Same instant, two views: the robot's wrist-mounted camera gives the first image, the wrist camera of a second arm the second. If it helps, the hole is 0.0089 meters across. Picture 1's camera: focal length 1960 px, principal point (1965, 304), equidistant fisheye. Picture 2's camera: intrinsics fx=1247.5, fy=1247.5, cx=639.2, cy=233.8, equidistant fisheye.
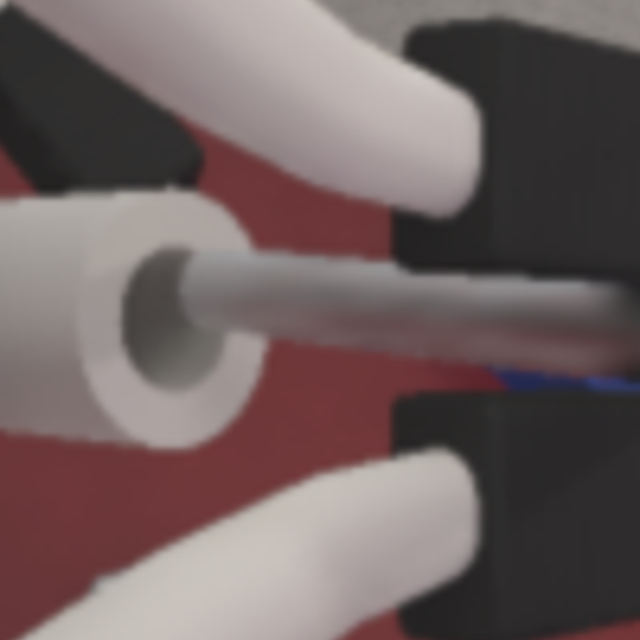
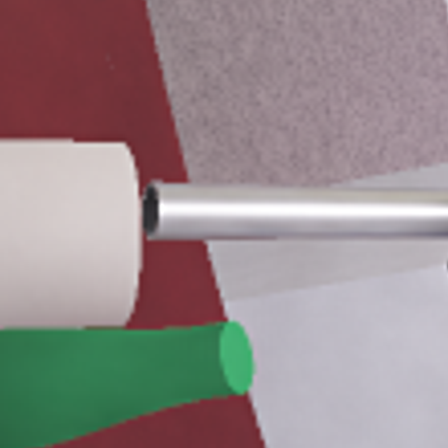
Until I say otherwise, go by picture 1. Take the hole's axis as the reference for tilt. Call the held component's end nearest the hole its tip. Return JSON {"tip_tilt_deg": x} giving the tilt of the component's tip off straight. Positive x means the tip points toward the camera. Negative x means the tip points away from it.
{"tip_tilt_deg": 2}
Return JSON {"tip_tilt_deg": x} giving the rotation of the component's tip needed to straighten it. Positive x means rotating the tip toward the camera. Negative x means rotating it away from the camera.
{"tip_tilt_deg": -2}
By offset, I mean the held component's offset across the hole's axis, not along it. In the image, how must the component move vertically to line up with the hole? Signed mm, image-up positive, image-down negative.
-1.9 mm
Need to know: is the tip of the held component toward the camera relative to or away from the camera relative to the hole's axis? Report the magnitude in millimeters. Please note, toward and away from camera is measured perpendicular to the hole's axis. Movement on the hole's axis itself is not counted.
away, 1.2 mm
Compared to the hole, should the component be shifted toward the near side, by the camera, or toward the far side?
Toward the near side, 1.2 mm.
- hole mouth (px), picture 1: (175, 319)
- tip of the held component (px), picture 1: (210, 288)
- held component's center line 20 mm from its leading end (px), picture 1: (400, 309)
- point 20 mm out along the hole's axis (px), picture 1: (349, 323)
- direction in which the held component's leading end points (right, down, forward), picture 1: [-1.00, -0.06, 0.06]
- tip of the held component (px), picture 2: (150, 210)
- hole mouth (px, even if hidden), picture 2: (118, 234)
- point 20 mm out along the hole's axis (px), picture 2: (329, 234)
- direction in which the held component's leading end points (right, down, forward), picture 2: [-0.75, 0.00, -0.66]
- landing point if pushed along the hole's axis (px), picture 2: (121, 210)
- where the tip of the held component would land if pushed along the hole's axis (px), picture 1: (189, 288)
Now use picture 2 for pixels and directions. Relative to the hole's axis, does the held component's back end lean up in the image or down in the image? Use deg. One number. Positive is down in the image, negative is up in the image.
0
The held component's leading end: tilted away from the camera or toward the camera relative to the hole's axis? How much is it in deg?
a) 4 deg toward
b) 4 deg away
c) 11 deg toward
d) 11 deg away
a
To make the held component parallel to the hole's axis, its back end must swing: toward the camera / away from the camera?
toward
